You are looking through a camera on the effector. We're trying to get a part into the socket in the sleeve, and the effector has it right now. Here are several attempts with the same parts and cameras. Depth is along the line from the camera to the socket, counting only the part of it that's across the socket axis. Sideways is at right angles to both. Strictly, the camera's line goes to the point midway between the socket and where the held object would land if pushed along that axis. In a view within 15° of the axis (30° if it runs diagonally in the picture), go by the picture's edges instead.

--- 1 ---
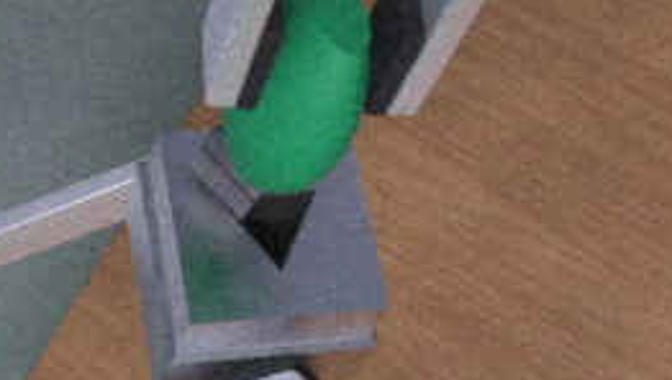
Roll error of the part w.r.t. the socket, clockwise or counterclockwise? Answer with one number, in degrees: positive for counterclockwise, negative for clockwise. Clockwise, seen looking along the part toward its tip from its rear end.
6.1

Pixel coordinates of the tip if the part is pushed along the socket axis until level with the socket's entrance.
[227, 185]

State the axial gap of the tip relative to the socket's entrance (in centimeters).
0.10 cm

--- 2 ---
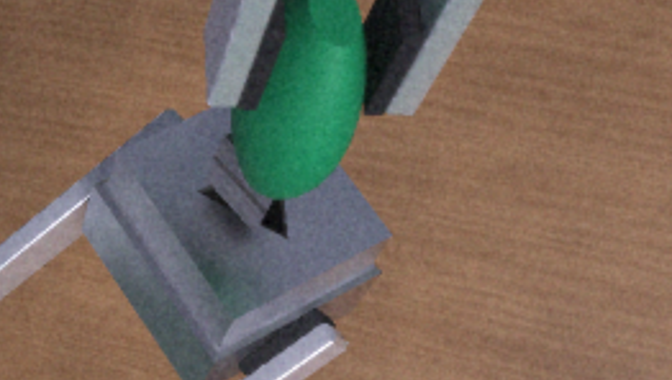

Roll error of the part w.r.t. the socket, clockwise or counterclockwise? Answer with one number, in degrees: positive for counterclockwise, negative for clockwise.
-22.6

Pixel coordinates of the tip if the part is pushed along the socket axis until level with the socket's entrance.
[241, 204]

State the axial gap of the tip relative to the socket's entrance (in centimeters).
0.24 cm

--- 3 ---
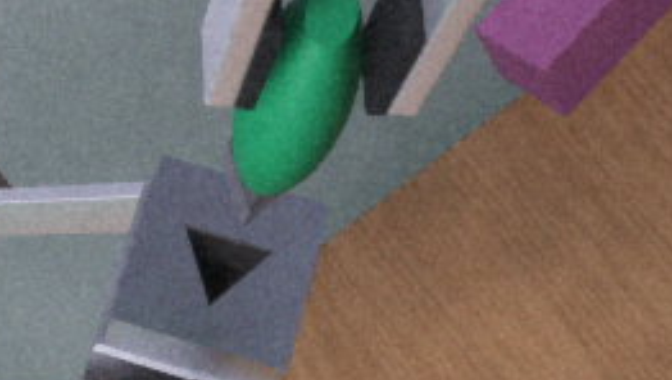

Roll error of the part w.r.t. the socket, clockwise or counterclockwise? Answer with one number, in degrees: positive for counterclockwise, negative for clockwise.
0.0

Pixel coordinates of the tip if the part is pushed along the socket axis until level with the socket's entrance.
[223, 257]

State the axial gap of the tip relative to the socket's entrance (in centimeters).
1.93 cm
